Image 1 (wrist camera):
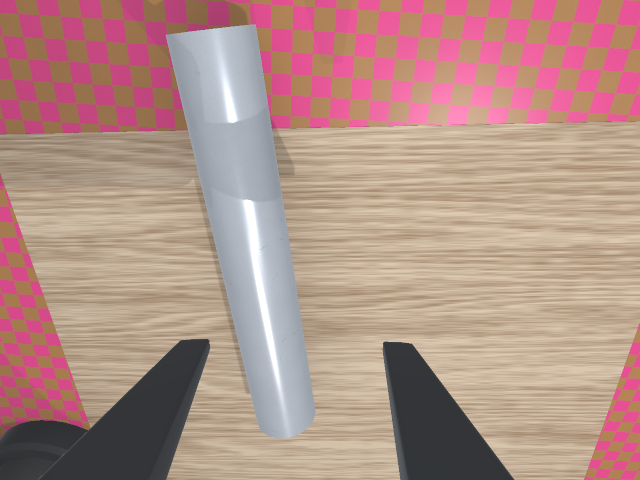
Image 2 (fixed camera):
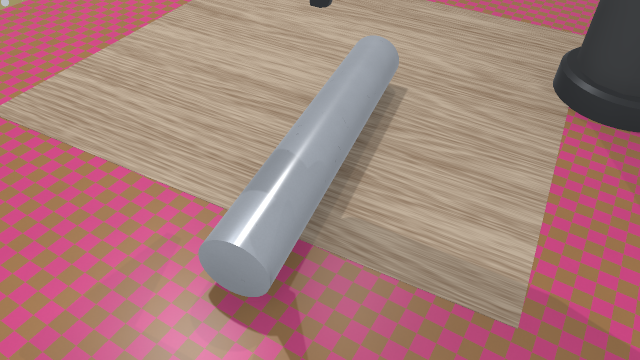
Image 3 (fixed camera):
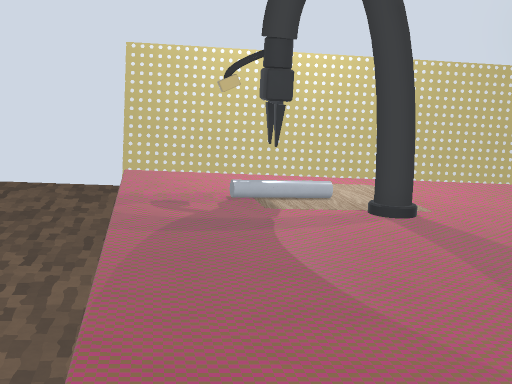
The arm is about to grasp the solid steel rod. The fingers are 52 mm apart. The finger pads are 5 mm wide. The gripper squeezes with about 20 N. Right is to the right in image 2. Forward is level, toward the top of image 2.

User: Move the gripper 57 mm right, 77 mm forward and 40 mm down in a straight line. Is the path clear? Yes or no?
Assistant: Yes
